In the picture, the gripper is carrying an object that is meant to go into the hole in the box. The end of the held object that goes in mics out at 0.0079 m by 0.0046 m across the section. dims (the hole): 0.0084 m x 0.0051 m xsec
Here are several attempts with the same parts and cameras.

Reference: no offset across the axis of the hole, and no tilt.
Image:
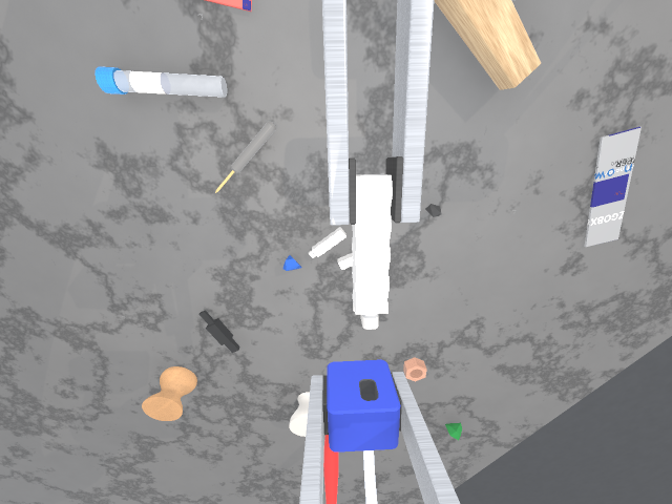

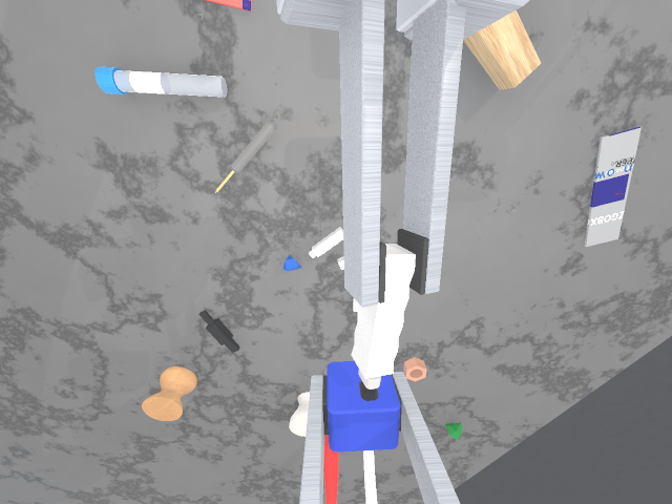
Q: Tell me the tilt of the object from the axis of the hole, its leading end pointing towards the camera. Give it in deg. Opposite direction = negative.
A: 1

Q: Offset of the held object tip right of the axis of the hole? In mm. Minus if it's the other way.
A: 0.0

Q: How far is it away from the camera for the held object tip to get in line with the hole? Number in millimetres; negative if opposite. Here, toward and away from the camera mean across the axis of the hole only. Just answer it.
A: 3.1

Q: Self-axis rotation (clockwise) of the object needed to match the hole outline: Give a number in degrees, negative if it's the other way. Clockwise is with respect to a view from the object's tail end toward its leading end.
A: 18

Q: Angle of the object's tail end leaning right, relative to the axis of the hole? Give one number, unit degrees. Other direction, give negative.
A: 8
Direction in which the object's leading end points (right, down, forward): [-0.11, 0.95, 0.30]

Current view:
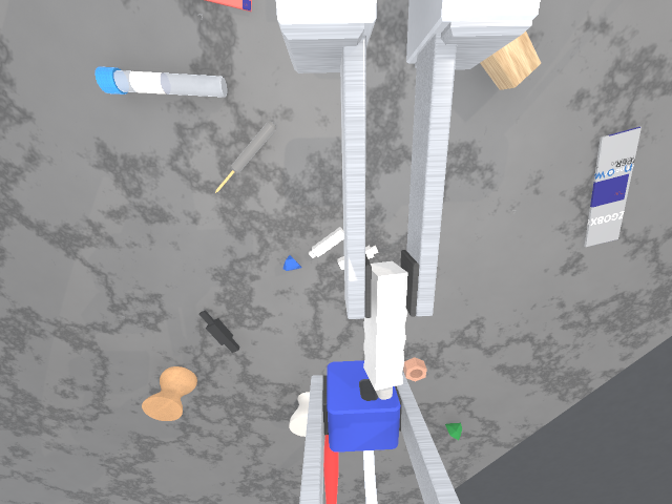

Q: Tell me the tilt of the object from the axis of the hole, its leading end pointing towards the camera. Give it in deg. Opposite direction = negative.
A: 0

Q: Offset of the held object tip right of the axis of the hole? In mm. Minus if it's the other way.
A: 4.3

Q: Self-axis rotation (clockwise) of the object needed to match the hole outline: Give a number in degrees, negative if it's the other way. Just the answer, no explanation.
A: 12

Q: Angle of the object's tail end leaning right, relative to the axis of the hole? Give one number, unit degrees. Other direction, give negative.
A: 0
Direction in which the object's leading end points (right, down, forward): [0.03, 0.95, 0.30]

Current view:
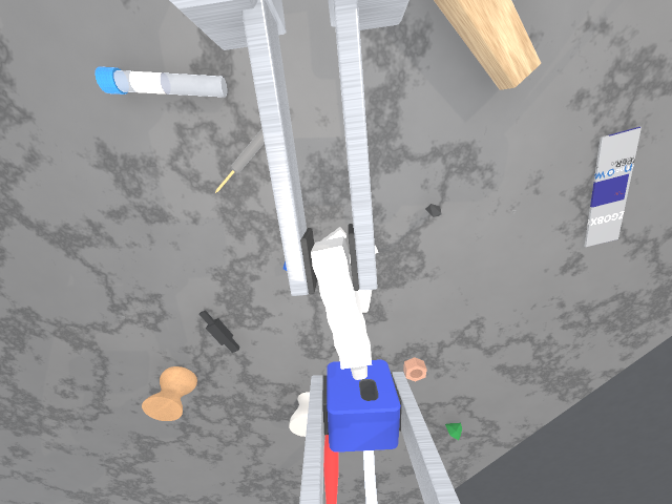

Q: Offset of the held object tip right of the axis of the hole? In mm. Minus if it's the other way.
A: -2.6

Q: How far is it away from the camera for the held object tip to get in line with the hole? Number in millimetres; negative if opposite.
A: 1.3

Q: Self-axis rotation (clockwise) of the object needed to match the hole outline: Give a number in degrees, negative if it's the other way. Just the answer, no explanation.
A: -6

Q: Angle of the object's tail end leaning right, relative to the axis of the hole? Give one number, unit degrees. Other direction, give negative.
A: -12
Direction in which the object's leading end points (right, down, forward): [0.23, 0.93, 0.28]

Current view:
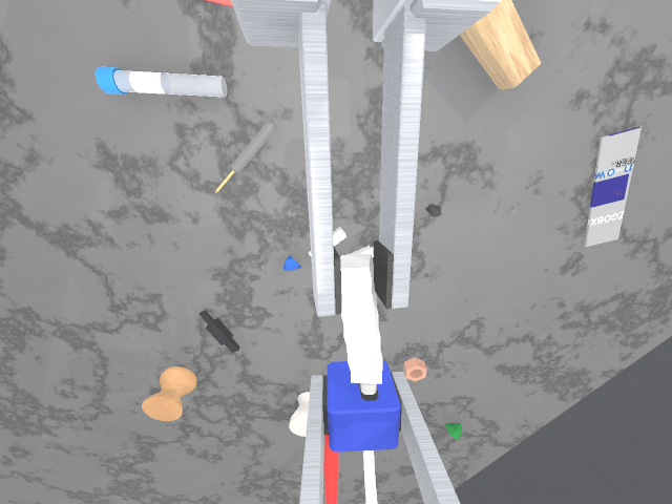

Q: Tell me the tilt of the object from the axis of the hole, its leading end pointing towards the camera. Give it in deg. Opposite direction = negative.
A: -3

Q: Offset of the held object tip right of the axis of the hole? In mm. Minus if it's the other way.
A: 0.2

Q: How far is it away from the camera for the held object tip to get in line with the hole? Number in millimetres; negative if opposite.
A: 2.1

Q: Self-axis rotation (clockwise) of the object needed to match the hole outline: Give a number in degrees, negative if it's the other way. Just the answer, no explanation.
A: -12

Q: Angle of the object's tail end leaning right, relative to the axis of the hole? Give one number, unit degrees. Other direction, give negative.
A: -6
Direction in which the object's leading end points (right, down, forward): [0.13, 0.93, 0.33]

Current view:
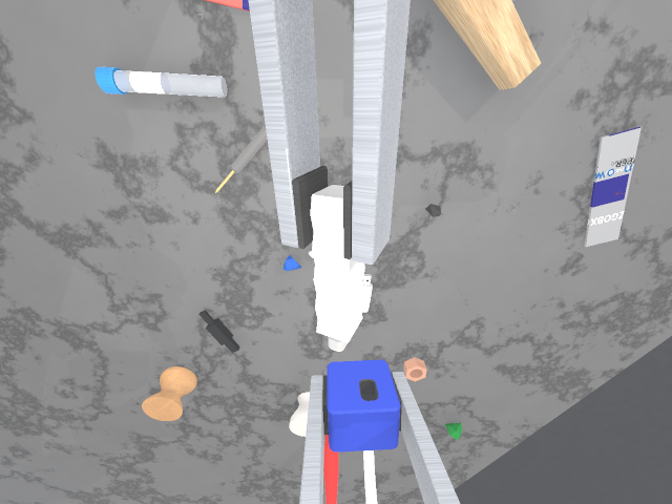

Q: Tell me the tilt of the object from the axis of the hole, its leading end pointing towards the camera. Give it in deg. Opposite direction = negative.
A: -9

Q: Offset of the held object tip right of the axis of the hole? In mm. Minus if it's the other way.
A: -8.4

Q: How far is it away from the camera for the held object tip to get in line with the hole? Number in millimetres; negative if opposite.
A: 6.4

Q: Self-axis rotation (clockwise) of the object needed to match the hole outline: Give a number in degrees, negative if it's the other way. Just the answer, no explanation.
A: -28

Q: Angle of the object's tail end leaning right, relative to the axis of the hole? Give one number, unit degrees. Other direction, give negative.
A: 2
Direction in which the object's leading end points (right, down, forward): [0.01, 0.89, 0.45]

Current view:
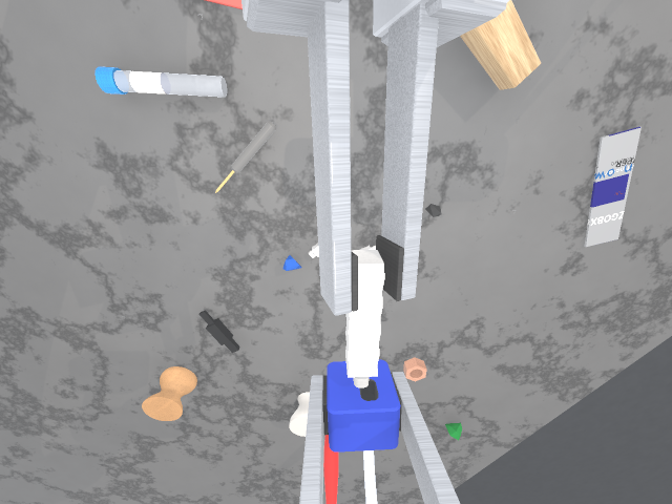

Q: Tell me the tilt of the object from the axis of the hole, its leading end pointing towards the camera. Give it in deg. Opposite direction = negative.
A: -4

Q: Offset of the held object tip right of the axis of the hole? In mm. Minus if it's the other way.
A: -2.6

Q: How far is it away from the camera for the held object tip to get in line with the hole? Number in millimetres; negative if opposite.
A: 0.3

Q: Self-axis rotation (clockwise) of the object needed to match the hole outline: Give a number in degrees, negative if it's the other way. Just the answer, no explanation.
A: 0

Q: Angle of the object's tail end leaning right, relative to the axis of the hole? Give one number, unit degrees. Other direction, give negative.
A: 2
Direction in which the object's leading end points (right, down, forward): [0.01, 0.93, 0.37]

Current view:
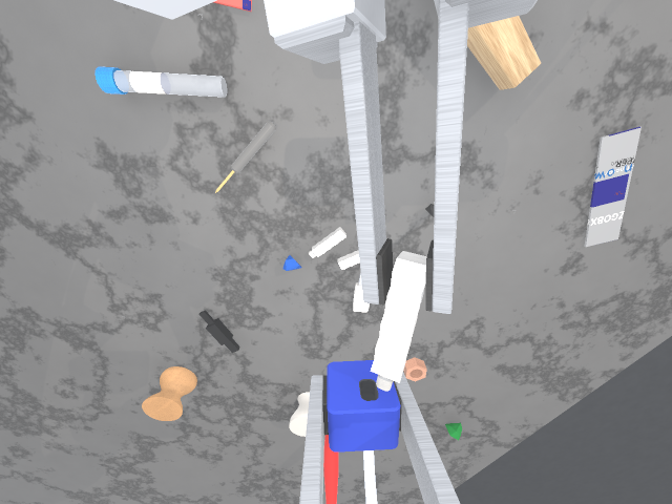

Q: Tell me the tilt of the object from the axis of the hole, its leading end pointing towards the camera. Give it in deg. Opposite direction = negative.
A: 3

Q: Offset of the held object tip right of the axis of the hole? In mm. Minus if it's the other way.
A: 5.1

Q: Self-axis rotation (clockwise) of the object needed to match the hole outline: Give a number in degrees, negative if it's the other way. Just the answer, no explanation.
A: -25

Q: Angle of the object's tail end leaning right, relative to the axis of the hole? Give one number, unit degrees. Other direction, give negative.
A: 10
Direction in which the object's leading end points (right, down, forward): [-0.15, 0.95, 0.28]
